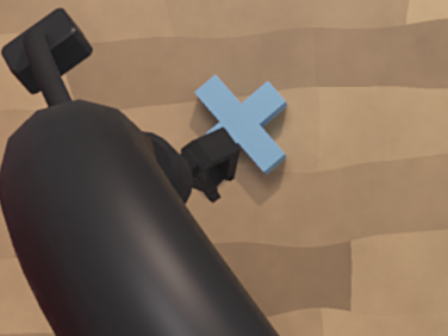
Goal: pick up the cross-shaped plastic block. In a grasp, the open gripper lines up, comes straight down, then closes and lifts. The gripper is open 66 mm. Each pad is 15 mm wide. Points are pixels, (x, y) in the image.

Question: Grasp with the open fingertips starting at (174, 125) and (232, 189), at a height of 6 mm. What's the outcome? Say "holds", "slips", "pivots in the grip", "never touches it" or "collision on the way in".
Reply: holds
